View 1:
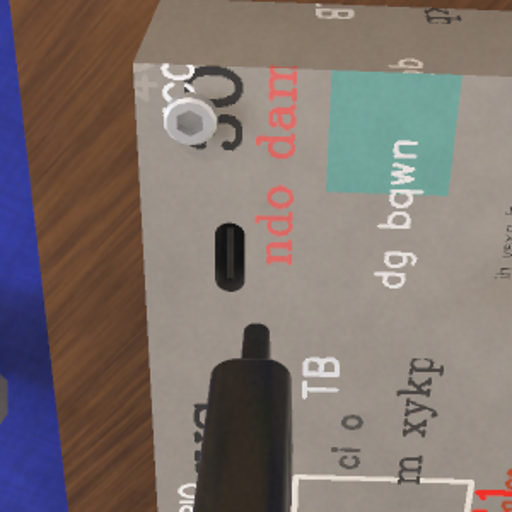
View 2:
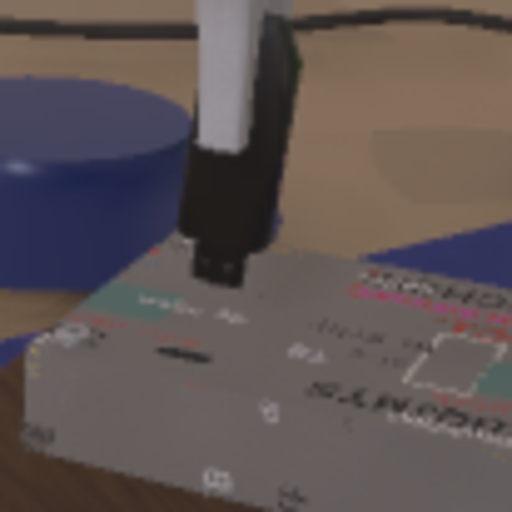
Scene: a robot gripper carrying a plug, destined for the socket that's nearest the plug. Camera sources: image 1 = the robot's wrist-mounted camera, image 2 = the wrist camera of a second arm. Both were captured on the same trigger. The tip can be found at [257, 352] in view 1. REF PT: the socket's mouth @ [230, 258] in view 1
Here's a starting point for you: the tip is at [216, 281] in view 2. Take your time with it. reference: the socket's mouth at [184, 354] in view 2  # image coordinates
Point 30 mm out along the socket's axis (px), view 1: [196, 485]
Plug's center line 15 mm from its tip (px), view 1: [247, 485]
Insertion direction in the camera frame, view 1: [0.00, -0.45, 0.89]
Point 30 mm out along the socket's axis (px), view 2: [198, 167]
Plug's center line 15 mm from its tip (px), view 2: [231, 188]
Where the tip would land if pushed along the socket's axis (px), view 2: [210, 350]
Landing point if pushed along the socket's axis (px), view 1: [264, 280]

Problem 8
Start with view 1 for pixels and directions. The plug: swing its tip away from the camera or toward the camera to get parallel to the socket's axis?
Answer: Away

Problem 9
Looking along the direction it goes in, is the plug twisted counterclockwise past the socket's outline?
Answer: Yes.

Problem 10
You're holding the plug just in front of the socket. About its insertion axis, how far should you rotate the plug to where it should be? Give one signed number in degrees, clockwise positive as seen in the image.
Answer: +2.3°

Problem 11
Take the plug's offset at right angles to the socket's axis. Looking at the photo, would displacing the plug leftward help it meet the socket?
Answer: Yes

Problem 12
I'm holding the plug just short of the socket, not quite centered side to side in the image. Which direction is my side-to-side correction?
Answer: Leftward.

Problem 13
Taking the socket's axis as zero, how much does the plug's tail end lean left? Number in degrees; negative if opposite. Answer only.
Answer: -0.6

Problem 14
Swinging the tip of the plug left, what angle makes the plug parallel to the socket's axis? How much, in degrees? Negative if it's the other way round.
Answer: -0.6

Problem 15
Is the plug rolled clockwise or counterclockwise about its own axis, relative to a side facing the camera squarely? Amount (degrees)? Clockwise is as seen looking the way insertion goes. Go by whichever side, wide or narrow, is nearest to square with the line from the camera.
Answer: Counterclockwise, 5.3 degrees

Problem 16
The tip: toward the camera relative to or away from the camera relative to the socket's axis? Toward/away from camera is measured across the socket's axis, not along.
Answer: Away

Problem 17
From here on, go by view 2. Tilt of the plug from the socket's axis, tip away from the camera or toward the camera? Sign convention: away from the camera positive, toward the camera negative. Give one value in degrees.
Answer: 1.3
